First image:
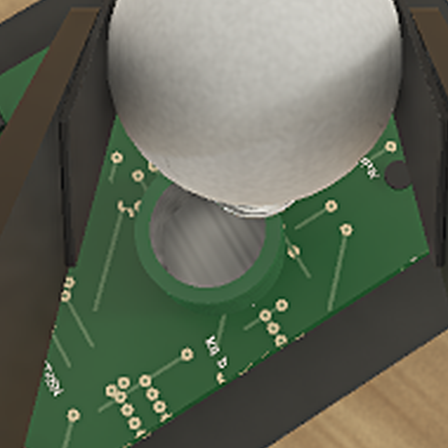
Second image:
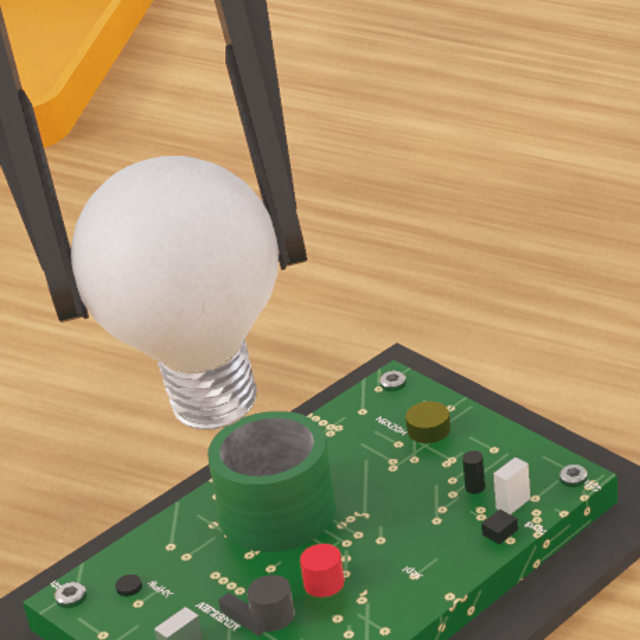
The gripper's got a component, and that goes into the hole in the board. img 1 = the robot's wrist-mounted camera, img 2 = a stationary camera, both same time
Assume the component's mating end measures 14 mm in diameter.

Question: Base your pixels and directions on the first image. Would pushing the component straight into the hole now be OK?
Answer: Not yet. Swing the component's top 4 degrees left and 8 degrees down in the image, pivoting on its bottom. Shift the component 7.3 mm left and 4.9 mm down in the image. Then push it straight in.
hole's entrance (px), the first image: (207, 228)
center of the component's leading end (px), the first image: (254, 166)
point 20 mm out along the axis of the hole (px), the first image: (191, 199)
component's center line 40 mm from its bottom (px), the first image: (254, 18)
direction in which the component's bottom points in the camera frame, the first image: [0.00, 0.48, 0.88]
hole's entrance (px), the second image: (266, 446)
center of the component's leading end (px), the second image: (214, 400)
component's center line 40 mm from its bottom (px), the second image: (165, 214)
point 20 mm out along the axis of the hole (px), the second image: (251, 351)
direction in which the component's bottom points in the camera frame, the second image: [0.00, 0.73, 0.69]
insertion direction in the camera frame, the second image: [0.00, 0.83, 0.56]
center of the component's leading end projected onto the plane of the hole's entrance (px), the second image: (228, 473)
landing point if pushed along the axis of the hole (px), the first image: (261, 191)
